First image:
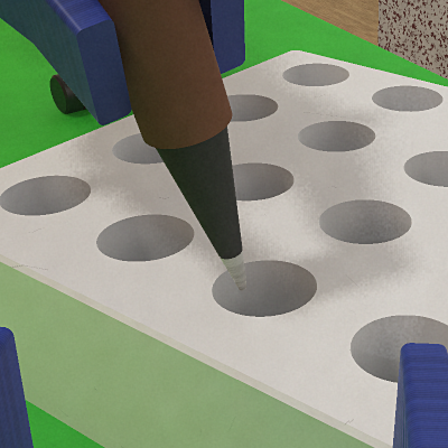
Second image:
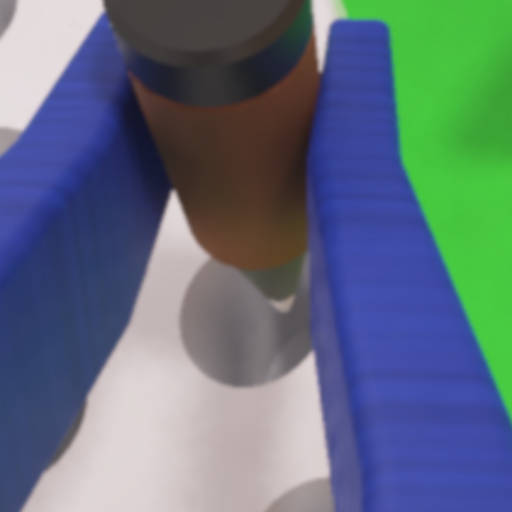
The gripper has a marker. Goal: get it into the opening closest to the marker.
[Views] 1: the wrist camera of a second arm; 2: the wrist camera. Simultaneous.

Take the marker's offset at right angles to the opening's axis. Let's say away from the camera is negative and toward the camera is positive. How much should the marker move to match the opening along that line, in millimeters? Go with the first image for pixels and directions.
-2 mm
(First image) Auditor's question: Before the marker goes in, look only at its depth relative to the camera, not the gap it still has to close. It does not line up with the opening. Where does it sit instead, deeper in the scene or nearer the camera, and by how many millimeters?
Nearer the camera, 2 mm
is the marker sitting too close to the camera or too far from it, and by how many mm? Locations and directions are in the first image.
too close to the camera, 2 mm
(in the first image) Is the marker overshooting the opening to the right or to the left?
left
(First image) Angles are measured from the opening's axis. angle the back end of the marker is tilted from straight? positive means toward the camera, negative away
+5°
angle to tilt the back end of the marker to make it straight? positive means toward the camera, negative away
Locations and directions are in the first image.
-5°
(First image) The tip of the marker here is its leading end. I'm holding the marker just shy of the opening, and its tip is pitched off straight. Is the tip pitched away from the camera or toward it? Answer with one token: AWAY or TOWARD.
AWAY
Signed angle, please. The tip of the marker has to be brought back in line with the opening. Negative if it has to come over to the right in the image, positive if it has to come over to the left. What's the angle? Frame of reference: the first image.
11°
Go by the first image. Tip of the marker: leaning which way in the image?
Right
